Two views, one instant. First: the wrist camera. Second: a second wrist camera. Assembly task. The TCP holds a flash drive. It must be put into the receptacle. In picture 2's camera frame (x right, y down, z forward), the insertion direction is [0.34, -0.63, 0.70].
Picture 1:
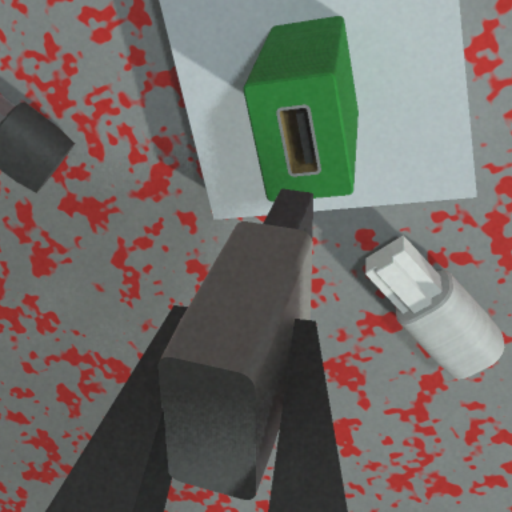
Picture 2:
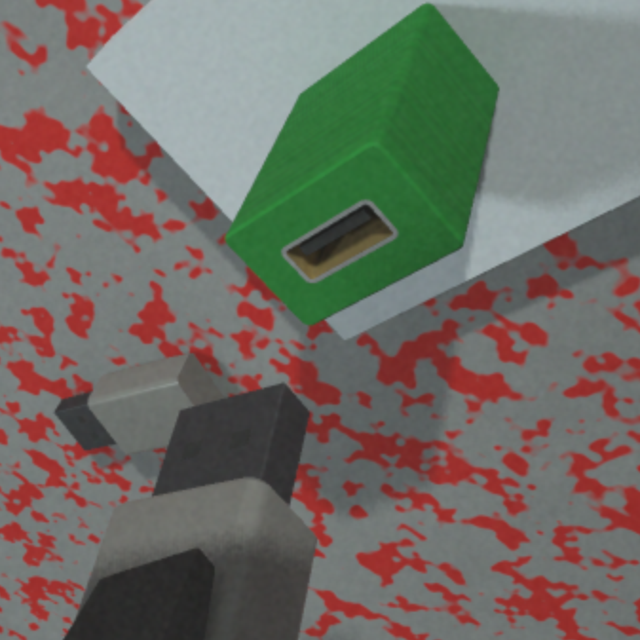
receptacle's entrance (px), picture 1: (299, 141)
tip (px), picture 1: (296, 228)
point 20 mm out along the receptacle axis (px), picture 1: (285, 198)
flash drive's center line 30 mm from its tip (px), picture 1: (227, 386)
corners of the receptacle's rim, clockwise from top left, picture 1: (279, 110), (306, 107), (318, 171), (291, 174)
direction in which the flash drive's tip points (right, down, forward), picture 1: [0.33, -0.40, 0.86]
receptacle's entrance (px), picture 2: (337, 243)
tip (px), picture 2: (243, 409)
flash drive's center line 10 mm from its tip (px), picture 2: (218, 500)
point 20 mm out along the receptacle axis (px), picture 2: (293, 358)
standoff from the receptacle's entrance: 29.7 mm
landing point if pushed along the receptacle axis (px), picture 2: (318, 228)
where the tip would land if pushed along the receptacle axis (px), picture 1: (314, 136)
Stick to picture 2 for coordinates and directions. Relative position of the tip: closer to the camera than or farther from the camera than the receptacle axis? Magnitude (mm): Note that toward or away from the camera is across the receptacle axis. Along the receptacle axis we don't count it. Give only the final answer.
closer, 0.9 mm
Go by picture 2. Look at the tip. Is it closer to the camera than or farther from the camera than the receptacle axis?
closer
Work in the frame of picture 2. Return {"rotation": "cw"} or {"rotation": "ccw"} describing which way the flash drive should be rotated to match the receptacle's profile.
{"rotation": "ccw"}
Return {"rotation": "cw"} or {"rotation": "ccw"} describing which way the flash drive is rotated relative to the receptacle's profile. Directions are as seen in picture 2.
{"rotation": "cw"}
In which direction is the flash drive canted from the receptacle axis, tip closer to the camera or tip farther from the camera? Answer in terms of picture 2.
closer
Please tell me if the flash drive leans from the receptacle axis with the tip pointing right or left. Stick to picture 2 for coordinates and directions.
left
